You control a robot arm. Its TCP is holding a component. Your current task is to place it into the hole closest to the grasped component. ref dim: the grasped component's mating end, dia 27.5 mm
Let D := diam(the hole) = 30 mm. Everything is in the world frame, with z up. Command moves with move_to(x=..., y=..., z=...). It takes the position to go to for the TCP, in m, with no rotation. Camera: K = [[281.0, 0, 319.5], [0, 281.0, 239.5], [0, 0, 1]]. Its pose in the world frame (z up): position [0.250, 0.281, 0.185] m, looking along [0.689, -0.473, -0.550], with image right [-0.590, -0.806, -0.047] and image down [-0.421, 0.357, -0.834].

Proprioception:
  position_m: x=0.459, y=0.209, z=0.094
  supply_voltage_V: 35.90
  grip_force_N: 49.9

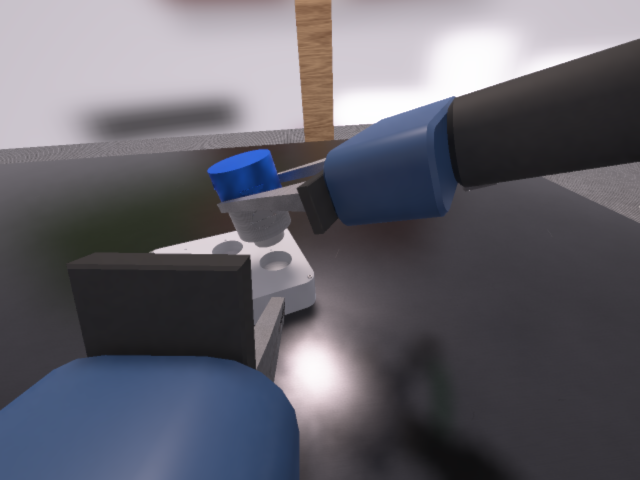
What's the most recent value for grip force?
49.9 N

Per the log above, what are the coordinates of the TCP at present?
x=0.459, y=0.209, z=0.094

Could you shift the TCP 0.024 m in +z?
move_to(x=0.459, y=0.209, z=0.118)
